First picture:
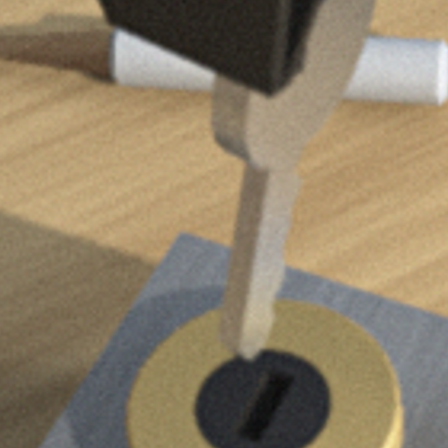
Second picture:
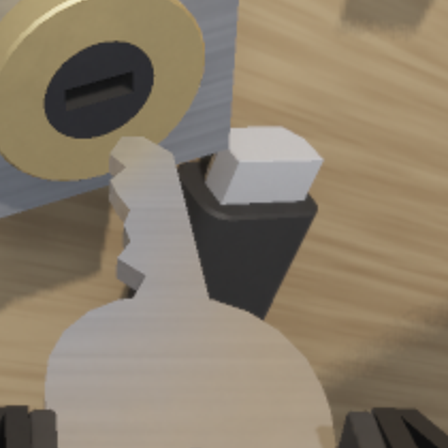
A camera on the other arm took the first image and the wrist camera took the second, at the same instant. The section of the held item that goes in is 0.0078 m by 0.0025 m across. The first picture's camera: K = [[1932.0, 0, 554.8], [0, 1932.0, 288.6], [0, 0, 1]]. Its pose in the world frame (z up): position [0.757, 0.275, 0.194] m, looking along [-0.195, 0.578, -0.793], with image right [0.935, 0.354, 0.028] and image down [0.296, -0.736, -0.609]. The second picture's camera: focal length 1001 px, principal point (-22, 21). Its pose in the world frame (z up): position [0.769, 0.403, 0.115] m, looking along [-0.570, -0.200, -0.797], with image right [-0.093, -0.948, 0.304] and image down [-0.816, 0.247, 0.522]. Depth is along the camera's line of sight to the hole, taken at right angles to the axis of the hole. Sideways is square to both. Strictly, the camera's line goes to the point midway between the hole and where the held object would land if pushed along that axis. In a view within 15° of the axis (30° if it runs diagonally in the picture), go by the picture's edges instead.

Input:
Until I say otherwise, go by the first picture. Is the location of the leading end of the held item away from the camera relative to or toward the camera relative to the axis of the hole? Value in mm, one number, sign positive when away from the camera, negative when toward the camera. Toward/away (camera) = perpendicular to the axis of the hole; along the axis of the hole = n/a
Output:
0.7

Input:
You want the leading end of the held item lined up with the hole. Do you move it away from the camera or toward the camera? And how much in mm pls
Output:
0.7 mm toward

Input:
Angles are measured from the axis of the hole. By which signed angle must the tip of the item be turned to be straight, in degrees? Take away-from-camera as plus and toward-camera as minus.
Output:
+12°

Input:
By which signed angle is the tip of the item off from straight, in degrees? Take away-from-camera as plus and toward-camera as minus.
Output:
-12°

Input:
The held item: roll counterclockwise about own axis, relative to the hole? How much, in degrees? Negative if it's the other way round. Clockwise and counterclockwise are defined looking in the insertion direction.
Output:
-5

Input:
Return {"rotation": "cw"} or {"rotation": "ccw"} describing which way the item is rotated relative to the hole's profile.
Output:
{"rotation": "cw"}

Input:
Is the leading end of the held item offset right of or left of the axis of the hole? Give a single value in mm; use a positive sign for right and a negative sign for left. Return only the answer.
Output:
-0.8

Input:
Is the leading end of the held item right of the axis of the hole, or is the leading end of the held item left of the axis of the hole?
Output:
Left

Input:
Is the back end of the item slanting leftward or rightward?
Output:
It slants rightward.

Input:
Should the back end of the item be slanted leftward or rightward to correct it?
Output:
It should be slanted leftward.

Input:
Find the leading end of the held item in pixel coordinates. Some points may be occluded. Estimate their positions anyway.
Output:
(245, 349)

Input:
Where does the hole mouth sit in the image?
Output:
(263, 405)

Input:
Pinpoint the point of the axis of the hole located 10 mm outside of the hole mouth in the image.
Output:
(253, 347)

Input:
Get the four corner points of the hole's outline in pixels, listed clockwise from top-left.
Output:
(267, 368), (296, 377), (258, 443), (229, 433)

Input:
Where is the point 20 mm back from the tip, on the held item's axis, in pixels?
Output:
(274, 182)

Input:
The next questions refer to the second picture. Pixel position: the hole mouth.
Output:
(99, 91)

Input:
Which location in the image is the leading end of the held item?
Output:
(131, 146)

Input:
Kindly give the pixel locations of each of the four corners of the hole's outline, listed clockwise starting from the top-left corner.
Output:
(64, 90), (133, 70), (133, 92), (65, 111)

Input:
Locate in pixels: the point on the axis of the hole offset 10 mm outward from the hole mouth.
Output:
(136, 144)

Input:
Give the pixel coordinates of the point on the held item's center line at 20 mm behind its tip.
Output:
(157, 276)

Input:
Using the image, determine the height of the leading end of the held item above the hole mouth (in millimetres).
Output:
9.0

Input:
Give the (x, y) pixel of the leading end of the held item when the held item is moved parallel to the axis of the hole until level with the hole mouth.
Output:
(99, 98)

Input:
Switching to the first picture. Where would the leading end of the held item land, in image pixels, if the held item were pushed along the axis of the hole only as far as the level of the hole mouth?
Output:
(254, 401)
